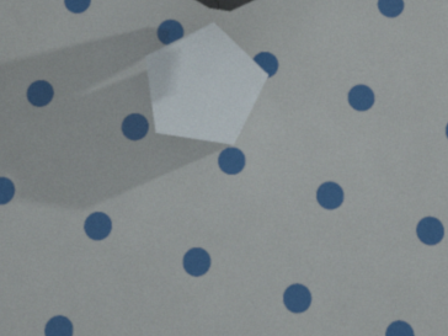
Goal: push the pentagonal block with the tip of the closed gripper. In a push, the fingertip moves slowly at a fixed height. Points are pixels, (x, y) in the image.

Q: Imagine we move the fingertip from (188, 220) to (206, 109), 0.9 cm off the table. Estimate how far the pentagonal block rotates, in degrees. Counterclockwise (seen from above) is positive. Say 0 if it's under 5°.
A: 0

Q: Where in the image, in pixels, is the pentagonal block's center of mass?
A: (206, 91)

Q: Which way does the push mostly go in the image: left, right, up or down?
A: up
